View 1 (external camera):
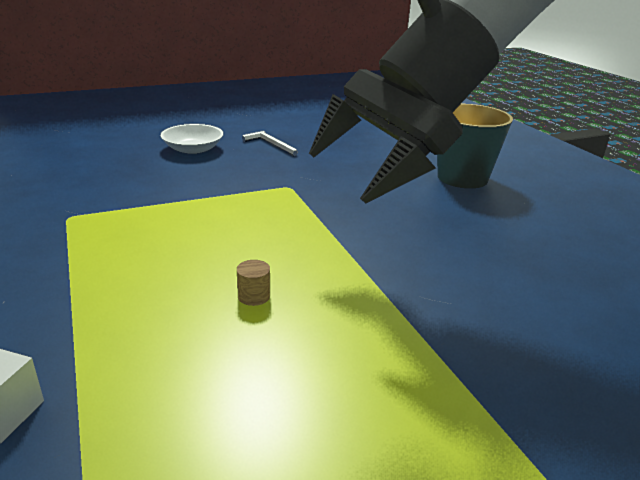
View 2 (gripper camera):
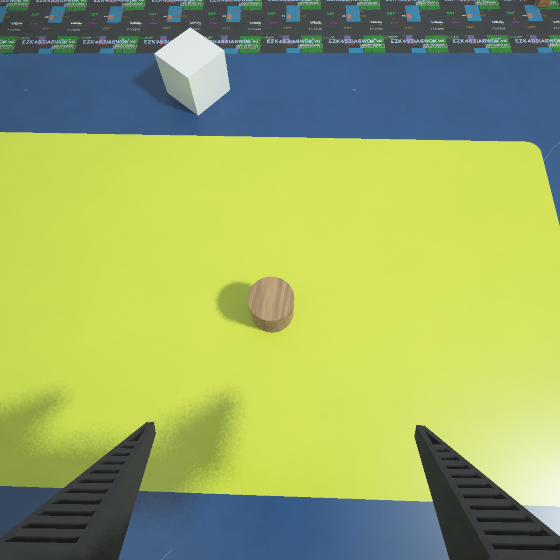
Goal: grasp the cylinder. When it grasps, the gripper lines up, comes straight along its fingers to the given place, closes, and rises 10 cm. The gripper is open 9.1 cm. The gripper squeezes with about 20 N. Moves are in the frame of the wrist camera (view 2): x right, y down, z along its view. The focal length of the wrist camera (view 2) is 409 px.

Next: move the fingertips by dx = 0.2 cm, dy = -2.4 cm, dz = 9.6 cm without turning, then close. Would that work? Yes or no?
No

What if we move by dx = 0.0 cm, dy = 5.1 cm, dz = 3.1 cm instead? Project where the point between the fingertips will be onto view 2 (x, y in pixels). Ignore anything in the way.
[283, 522]

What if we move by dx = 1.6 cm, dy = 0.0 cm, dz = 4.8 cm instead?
[318, 391]

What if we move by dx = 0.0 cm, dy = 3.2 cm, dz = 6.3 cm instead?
[283, 448]

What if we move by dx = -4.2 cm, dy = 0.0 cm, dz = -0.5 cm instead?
[161, 434]

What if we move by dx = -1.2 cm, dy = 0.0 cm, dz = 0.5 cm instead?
[251, 424]

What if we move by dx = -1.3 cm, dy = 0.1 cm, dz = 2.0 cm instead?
[250, 415]

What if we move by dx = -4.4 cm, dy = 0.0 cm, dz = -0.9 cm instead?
[148, 439]
